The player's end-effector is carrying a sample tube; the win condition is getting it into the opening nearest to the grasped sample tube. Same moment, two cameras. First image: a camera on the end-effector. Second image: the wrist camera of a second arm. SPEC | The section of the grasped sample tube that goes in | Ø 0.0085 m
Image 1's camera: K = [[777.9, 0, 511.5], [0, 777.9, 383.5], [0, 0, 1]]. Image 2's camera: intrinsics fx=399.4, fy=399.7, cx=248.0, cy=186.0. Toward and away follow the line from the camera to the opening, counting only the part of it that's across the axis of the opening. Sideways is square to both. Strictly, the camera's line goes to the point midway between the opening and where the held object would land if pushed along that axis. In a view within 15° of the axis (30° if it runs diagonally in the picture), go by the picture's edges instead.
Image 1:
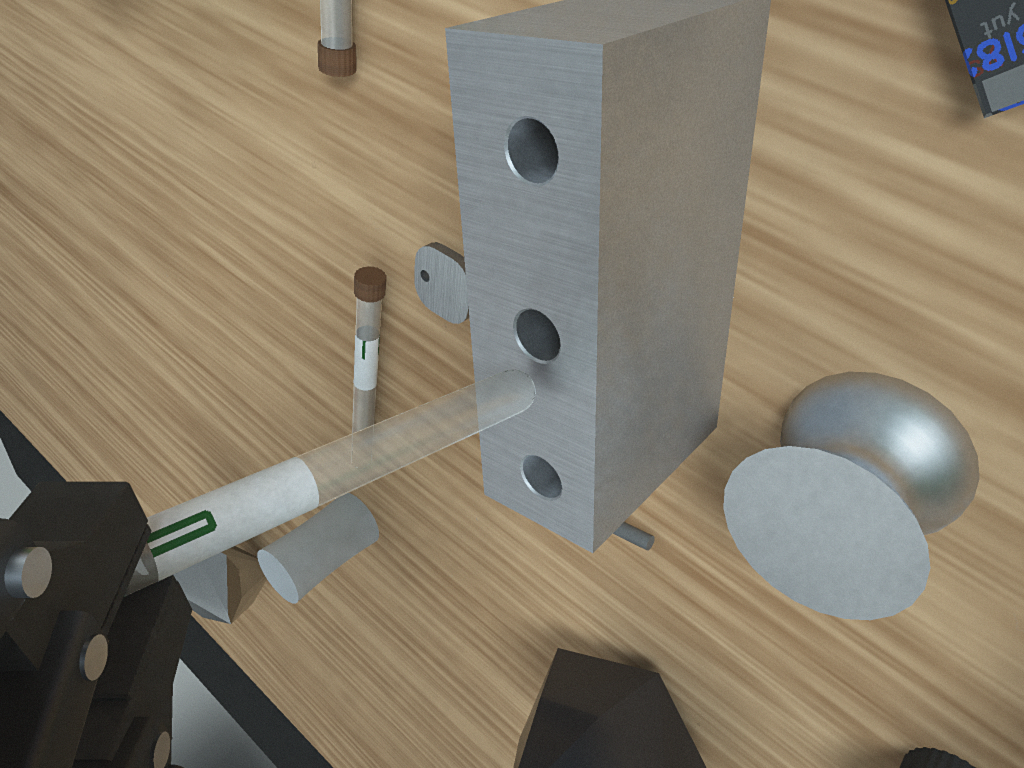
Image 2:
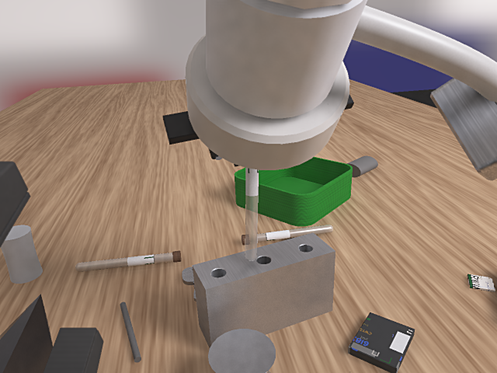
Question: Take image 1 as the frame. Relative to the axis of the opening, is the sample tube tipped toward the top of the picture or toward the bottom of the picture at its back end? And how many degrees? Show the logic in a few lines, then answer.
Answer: Tip at x=528, y=384
50 mm back along its center line: x=294, y=486
If it were straight, that would be at x=322, y=532
The difference has a component of 53.3 px toward the top of the picture
At about 6.56 px/mm, that's 53.3 / 6.56 = 8.1 mm
Its back end leans asin(8.1 / 50) = 9° that way, so its tip points toward the bottom of the picture
Answer: Up, 9 degrees
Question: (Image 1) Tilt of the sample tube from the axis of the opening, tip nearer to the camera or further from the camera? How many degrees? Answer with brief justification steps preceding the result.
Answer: If it were straight, the sample tube would be seen about 50° from end-on
It's seen about 51° from end-on
Its back end leans 51 - 50 = 1° further from the camera, so its tip points nearer to the camera
Answer: Nearer, 1 degree
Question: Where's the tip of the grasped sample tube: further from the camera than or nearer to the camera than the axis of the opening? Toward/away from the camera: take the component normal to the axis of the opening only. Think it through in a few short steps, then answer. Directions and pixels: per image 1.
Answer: Image 1: tip at x=528, y=384, opening at x=536, y=336
Image 2: tip at x=250, y=260, opening at x=263, y=259
Let g be the gap along the axis, d the offset away from image 1's camera, and s the offset downward in image 1
s ≈ 6.7 mm
In image 1 it looks 6.3 mm out along the axis: 0.74 g + 0.67 d - 0.02 s = 6.3
In image 2 it looks -9.2 mm across the axis (right is positive): -0.93 d - 0.36 s = -9.2
Solving: g = 2.1 mm, d = 7.3 mm
Answer: Further
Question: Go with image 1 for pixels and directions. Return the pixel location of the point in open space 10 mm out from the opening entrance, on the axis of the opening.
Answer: x=501, y=359
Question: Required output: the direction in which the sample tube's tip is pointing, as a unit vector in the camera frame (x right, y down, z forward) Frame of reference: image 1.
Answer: [0.73, -0.31, 0.61]
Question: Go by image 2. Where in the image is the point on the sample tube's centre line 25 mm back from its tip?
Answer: x=251, y=227
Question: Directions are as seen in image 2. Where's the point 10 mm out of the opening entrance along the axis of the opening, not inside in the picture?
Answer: x=263, y=247
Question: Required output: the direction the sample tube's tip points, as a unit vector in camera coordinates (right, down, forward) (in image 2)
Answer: [-0.01, 0.97, 0.25]
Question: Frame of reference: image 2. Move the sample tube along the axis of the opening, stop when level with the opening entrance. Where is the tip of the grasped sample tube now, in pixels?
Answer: x=251, y=263
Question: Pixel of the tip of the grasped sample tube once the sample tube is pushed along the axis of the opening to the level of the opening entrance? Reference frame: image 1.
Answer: x=535, y=379
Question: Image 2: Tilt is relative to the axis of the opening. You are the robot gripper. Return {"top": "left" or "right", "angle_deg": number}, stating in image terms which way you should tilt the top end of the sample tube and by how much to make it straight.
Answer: {"top": "left", "angle_deg": 3}
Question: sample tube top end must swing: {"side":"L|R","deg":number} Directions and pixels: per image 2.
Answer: {"side":"L","deg":3}
